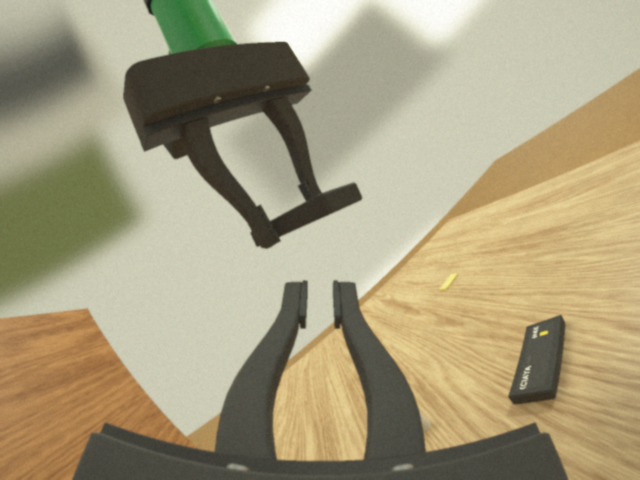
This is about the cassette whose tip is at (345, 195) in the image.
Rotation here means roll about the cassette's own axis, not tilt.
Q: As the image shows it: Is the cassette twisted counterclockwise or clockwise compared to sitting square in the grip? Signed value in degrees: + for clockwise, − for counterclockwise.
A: 6.8

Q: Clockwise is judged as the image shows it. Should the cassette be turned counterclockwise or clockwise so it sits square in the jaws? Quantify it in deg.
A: Counterclockwise, 6.8 degrees

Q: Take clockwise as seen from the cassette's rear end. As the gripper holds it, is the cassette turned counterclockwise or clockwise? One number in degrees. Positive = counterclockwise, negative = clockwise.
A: 6.8

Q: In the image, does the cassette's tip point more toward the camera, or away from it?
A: Toward
